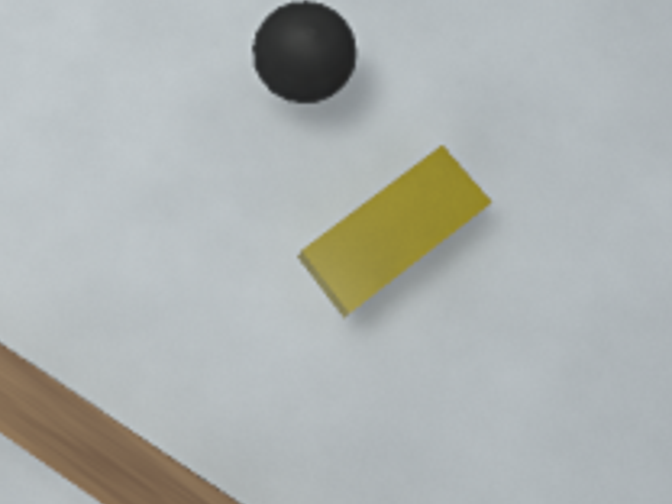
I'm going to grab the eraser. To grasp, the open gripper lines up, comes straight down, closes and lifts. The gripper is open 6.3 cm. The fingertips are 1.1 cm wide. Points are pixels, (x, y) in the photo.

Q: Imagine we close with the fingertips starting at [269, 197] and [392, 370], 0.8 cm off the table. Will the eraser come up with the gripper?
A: Yes
